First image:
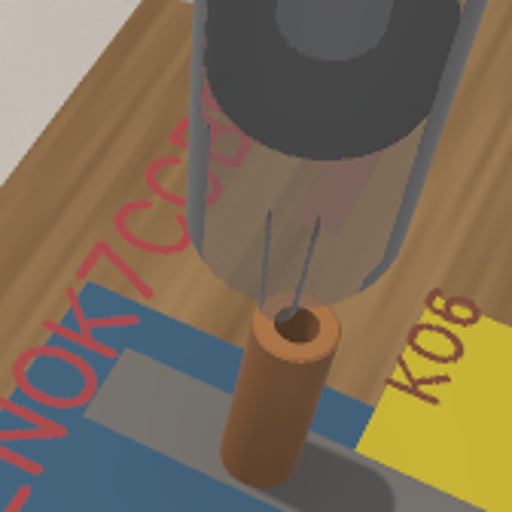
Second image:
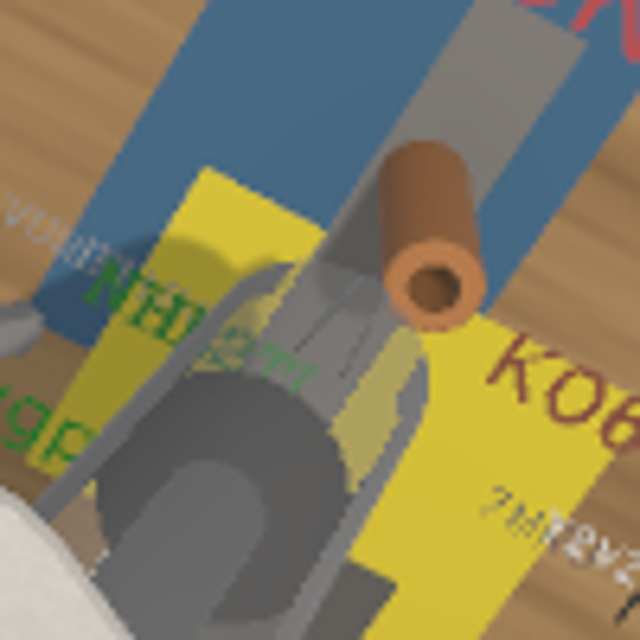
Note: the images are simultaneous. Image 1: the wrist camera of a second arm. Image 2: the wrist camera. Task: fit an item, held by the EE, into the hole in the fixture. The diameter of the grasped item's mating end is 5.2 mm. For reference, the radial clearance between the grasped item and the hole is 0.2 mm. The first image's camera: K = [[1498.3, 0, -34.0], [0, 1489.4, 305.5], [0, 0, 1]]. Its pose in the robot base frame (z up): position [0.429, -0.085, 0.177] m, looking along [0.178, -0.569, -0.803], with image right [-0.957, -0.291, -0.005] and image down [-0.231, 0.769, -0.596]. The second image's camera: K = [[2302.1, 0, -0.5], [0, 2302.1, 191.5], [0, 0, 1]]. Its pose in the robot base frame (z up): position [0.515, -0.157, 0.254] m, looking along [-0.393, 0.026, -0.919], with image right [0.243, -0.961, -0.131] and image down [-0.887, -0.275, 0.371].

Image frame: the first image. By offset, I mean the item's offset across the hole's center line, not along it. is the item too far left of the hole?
yes
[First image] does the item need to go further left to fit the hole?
no
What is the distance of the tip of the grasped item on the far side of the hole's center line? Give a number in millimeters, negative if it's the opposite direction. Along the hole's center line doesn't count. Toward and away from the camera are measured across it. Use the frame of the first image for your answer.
-8.5
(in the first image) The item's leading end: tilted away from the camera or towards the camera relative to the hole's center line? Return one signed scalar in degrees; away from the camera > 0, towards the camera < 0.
15
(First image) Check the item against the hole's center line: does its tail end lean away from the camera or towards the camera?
Towards
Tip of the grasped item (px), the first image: (277, 304)
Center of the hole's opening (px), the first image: (297, 324)
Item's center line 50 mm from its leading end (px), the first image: (323, 59)
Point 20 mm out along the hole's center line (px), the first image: (328, 218)
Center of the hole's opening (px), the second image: (434, 288)
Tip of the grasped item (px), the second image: (368, 294)
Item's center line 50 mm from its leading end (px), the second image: (234, 481)
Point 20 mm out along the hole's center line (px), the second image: (443, 373)
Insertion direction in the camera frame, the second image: [0.13, -0.37, 0.92]
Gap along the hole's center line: 13.6 mm
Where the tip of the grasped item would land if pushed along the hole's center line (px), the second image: (366, 241)
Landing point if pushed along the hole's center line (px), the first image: (259, 373)
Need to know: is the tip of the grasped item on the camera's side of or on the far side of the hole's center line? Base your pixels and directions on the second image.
Camera's side
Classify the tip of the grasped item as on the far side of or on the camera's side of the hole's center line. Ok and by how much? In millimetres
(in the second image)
Camera's side, 5.9 mm
